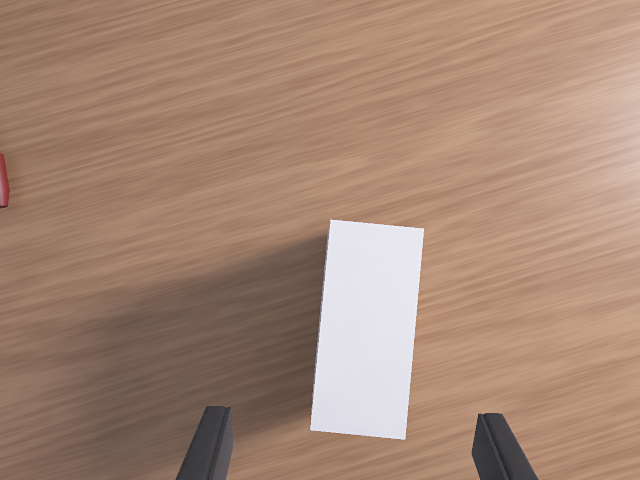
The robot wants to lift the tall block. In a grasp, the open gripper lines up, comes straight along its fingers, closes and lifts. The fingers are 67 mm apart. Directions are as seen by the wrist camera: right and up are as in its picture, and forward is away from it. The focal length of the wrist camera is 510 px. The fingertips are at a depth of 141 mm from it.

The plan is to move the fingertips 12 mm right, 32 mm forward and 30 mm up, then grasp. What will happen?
It's held firmly, and lifts cleanly.
